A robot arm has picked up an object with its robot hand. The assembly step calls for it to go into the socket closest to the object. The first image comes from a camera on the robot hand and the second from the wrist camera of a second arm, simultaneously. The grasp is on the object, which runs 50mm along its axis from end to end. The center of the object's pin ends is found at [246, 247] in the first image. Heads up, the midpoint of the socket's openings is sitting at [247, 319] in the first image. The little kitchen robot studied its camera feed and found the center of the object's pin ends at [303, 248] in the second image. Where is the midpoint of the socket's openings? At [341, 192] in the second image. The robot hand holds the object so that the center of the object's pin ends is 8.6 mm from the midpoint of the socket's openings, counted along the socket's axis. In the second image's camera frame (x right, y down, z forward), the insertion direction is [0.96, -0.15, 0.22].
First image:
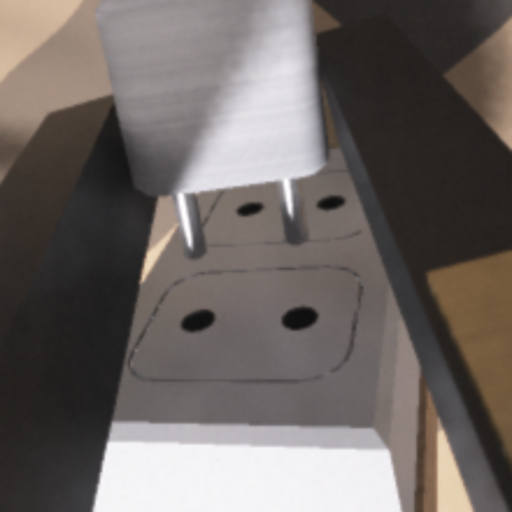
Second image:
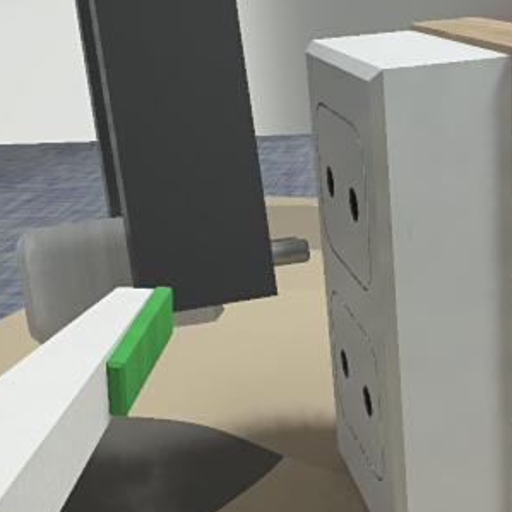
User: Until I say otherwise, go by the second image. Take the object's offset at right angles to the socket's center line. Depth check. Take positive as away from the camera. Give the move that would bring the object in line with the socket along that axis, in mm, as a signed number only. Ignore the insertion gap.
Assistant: -2.1
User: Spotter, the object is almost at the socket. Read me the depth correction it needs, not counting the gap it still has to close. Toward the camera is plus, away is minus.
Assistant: +2.1 mm
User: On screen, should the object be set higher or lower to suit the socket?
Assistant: higher
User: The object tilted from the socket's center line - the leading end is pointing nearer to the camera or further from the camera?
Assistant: Nearer
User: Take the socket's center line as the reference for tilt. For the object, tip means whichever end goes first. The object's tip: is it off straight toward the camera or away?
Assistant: Toward, by 4°.
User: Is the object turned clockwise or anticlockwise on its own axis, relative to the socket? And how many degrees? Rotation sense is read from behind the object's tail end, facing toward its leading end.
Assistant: 15 degrees anticlockwise
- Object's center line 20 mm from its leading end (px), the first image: [229, 149]
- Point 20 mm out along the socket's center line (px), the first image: [221, 221]
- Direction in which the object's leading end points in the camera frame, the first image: [0.15, 0.92, 0.35]
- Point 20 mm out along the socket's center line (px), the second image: [239, 206]
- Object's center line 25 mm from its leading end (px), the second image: [174, 266]
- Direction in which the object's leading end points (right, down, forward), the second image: [0.98, -0.14, 0.15]
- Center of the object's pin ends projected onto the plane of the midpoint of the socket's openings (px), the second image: [346, 242]
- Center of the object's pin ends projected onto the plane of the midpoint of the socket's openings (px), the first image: [256, 286]
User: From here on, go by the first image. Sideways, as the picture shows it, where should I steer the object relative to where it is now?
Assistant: Further left
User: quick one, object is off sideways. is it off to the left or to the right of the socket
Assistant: to the right
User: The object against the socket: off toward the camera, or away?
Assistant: away
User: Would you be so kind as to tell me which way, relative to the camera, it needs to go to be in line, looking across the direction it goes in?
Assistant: Toward the camera
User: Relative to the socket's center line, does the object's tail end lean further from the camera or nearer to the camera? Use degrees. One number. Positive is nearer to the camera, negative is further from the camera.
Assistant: 1
